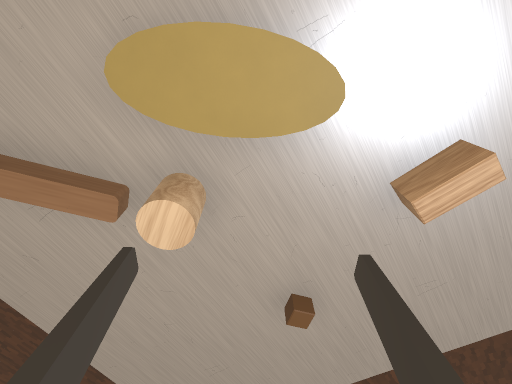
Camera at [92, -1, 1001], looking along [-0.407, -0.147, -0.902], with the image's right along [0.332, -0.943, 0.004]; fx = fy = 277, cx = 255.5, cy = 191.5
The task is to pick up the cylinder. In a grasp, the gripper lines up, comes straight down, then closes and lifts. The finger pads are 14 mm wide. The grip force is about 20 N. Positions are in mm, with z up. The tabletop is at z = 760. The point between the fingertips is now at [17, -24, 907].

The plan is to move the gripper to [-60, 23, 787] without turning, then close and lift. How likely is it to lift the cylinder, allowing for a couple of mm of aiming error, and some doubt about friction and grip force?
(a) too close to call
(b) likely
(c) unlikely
a
